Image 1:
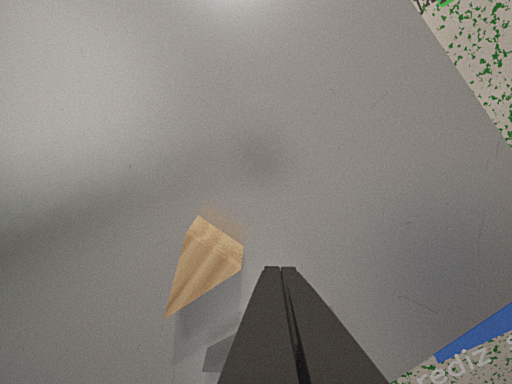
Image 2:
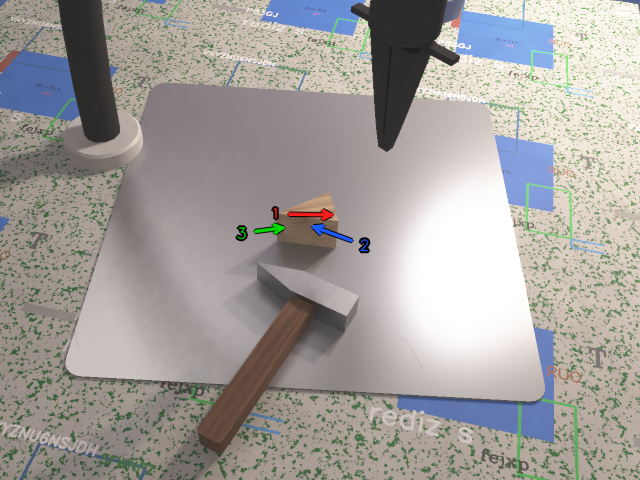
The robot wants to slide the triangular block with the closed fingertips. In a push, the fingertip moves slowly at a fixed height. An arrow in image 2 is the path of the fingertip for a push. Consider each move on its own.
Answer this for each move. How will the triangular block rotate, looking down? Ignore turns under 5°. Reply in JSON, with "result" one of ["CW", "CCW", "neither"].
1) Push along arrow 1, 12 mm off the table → {"result": "CW"}
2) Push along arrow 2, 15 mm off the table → {"result": "CW"}
